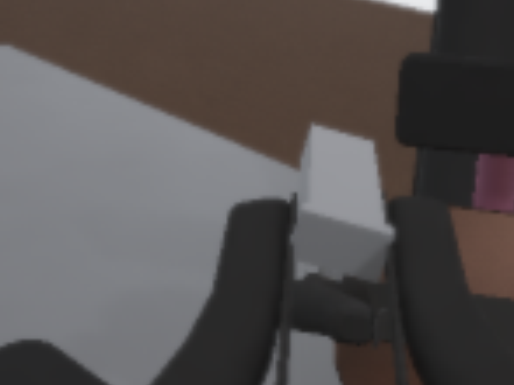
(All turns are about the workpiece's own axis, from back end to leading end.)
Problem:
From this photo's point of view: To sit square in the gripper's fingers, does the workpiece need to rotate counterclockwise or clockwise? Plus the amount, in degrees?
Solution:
Counterclockwise, 18 deg
